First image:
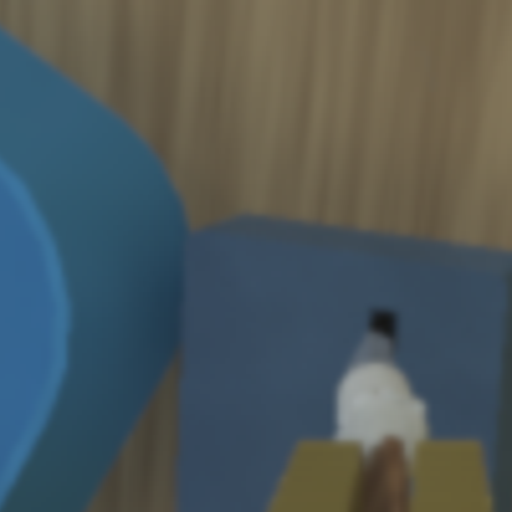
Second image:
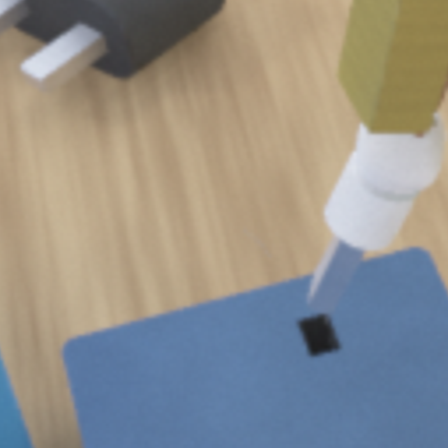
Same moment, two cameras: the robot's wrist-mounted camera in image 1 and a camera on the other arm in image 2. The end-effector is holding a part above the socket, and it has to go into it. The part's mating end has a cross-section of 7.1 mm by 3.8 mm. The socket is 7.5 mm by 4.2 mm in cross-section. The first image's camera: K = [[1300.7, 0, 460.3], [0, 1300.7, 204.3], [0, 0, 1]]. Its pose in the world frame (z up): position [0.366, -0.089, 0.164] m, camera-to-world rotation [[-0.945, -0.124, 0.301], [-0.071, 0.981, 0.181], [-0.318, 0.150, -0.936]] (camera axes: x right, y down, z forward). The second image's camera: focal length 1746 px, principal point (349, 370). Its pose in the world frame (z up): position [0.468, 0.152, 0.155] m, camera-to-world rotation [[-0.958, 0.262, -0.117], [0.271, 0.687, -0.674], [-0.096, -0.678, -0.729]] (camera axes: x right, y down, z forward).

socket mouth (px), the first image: (382, 333)
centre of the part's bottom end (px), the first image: (369, 352)
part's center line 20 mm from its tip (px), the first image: (375, 410)
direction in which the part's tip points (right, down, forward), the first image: [-0.11, -0.31, 0.94]
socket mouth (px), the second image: (319, 334)
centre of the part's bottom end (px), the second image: (321, 296)
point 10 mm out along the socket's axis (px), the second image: (311, 286)
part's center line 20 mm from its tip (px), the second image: (371, 199)
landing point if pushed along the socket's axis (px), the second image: (327, 336)
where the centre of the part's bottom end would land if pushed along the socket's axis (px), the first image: (388, 339)
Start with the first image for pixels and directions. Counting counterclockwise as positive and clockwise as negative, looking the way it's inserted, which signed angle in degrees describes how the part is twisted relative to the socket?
-24°
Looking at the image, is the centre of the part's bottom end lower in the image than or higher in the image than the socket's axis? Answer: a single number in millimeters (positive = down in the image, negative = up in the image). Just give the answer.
0.9
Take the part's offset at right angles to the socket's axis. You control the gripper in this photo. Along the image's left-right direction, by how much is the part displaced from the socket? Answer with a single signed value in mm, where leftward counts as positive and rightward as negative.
-1.1 mm
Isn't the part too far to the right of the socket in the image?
Yes
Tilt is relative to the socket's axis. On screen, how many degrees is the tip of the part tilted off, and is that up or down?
9°, up
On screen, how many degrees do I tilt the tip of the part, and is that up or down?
9°, down
